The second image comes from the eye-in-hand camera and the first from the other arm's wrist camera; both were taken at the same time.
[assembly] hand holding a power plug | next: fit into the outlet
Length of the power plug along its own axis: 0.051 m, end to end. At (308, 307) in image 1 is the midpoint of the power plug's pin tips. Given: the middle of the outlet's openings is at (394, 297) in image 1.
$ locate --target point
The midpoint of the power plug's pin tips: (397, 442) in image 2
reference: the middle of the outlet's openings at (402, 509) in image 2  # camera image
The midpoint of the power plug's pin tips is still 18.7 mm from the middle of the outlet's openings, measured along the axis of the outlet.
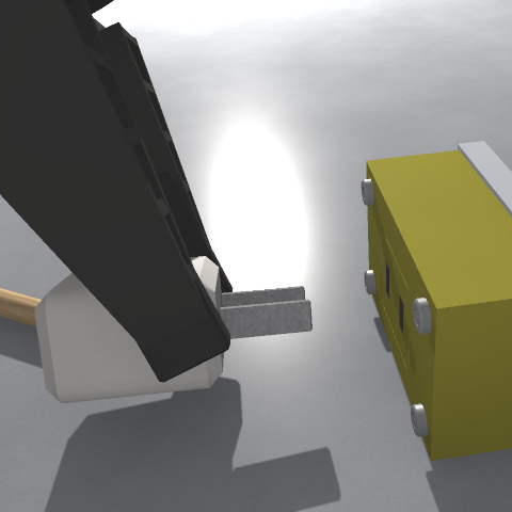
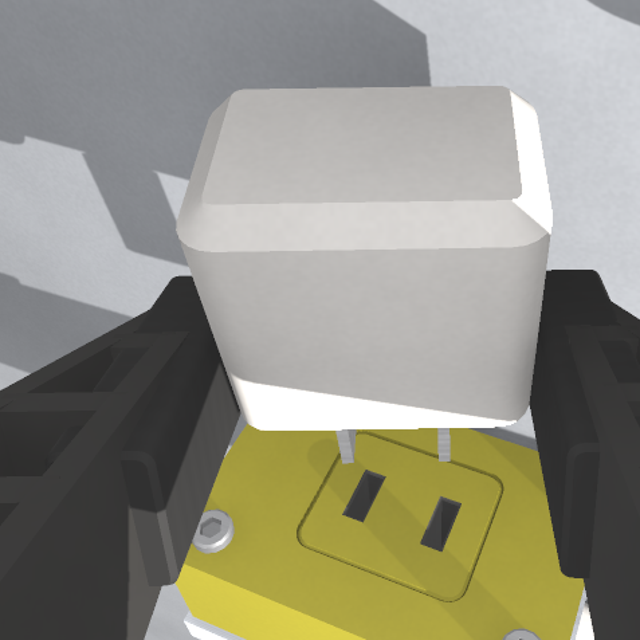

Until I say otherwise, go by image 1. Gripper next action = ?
Swing the power plug's back end 2 deg toward the bottom of the picture, pivoting on its leading end. Turn it 22 deg clockwise, as seen from its back end. Then guide it straight in.
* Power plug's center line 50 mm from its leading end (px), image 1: (65, 330)
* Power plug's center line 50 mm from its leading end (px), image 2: (368, 151)
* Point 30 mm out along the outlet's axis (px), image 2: (395, 389)
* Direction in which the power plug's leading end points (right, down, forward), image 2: [0.01, 0.68, 0.73]
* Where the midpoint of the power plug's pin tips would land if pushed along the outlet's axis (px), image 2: (401, 511)
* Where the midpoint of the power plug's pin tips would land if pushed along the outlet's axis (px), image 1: (394, 295)
